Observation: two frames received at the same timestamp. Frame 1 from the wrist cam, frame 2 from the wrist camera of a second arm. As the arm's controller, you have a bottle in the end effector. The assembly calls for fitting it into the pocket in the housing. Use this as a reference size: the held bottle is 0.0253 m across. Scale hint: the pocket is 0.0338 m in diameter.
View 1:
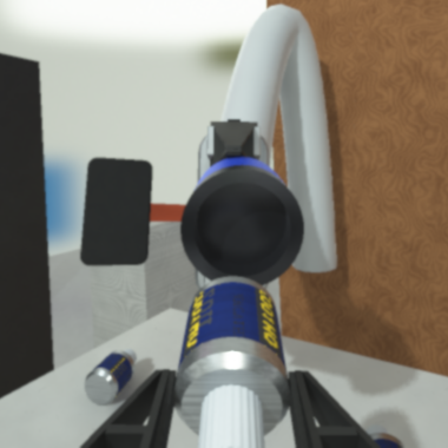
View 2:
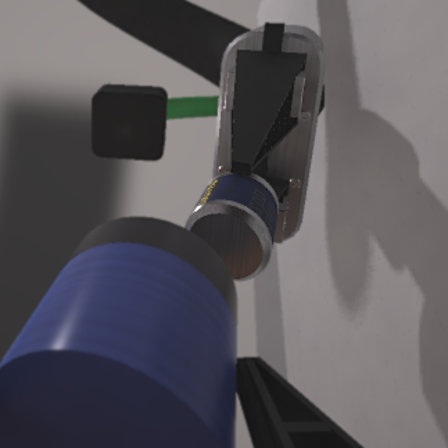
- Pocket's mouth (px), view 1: (242, 230)
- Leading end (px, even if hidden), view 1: (232, 309)
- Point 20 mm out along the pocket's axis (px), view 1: (244, 251)
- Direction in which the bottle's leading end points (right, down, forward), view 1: [0.00, -0.28, 0.96]
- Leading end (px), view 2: (224, 246)
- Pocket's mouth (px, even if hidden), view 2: (149, 292)
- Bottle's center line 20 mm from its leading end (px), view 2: (236, 214)
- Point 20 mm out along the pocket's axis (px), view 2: (163, 248)
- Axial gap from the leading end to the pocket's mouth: 21.2 mm
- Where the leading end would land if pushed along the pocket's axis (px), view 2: (220, 296)
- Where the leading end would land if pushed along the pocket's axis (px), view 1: (233, 277)
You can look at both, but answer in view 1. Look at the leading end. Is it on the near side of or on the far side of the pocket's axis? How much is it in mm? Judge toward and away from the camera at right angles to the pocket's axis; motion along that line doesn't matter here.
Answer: 17.2 mm to the far side
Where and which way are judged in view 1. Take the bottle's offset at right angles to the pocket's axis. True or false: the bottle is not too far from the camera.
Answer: False
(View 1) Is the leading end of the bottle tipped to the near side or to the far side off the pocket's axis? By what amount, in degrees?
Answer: 9° to the near side
